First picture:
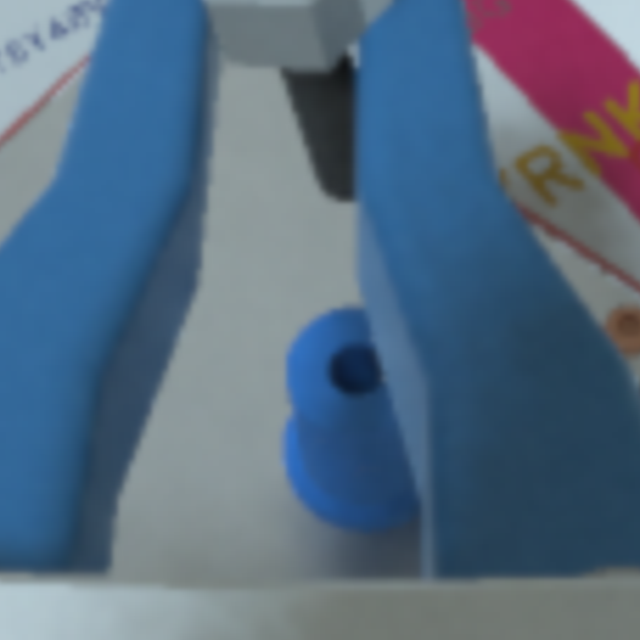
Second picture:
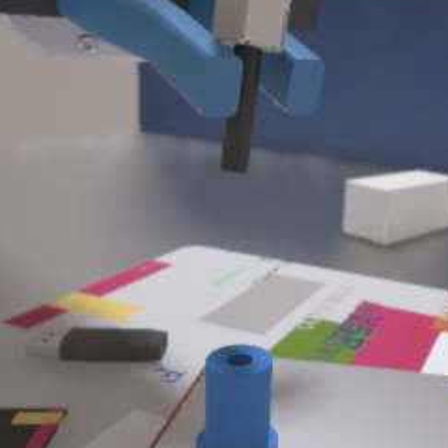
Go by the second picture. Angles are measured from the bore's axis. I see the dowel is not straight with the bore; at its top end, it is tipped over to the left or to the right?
It is tipped to the right.

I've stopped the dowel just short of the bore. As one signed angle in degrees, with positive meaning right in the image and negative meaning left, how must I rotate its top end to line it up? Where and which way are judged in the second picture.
-5°

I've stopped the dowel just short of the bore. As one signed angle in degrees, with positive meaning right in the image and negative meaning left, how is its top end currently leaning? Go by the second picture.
5°

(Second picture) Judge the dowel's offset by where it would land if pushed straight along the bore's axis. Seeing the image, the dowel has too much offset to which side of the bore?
The left

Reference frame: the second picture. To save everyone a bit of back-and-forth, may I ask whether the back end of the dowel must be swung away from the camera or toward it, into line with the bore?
Toward

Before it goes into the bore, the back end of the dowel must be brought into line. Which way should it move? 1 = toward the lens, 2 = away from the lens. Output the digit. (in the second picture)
1
